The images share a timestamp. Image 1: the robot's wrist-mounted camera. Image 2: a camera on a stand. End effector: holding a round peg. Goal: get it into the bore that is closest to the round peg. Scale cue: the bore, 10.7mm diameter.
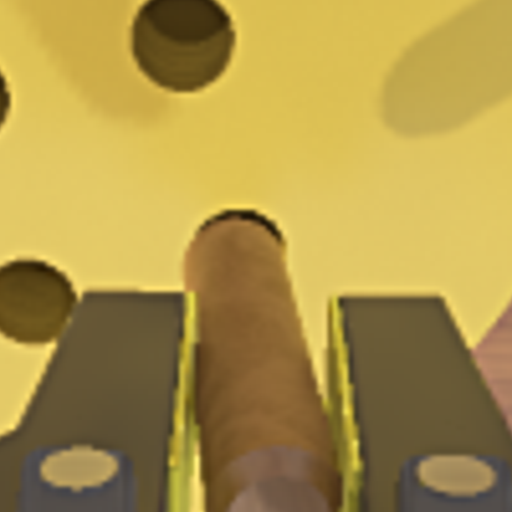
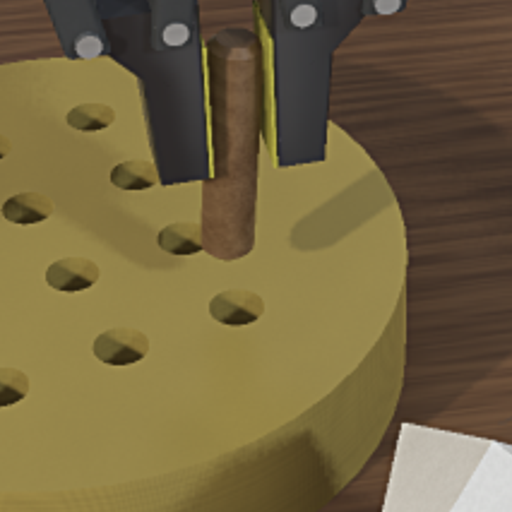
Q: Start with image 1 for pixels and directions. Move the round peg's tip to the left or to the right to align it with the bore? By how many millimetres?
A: 1 mm right
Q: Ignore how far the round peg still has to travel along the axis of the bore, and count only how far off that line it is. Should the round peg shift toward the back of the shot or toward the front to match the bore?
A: Toward the back
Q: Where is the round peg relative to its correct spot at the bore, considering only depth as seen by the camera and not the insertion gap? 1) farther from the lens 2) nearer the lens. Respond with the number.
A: 2
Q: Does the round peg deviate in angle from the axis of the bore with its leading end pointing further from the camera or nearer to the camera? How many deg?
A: 0°
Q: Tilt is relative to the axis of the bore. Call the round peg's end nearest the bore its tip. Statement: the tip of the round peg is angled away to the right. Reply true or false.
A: false
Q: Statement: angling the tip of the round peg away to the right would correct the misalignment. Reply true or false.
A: true
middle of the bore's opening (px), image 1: x=238, y=254
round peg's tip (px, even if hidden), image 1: x=232, y=261
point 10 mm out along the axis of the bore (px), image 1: x=239, y=291
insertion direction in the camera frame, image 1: [0.00, -0.48, 0.88]
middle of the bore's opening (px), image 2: x=236, y=307
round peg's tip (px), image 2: x=226, y=248
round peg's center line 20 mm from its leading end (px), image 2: x=230, y=162
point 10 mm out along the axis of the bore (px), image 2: x=235, y=265
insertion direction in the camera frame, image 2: [0.03, 0.86, 0.51]
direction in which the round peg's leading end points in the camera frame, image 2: [-0.04, 0.86, 0.50]
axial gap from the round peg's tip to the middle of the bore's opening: 11 mm
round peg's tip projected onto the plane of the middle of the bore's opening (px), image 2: x=228, y=295
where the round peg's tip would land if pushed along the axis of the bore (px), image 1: x=232, y=221
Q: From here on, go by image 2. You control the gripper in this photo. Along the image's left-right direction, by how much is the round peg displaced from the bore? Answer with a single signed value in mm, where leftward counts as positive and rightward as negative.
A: +1 mm
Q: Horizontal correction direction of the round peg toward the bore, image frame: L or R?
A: R
